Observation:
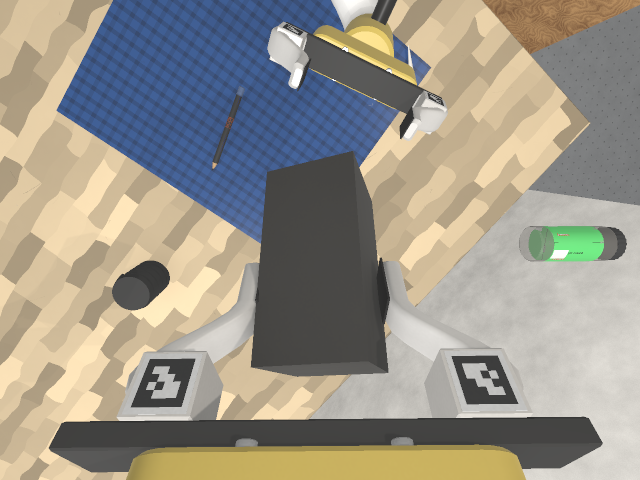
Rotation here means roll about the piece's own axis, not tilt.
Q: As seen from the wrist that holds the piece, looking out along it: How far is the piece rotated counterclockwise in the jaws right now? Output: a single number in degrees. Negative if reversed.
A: 18.7

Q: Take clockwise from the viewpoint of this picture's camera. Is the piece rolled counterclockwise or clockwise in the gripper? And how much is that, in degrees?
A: 18.7° counterclockwise
